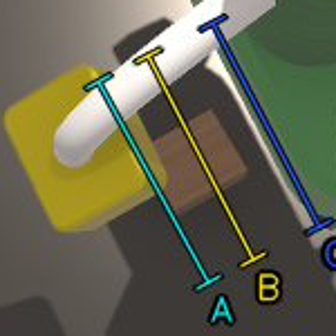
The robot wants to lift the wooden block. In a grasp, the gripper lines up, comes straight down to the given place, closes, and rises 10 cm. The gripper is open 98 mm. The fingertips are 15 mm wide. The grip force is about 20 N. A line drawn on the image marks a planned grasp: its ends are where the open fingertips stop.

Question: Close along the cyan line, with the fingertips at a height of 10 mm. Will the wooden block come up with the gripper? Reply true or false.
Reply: true
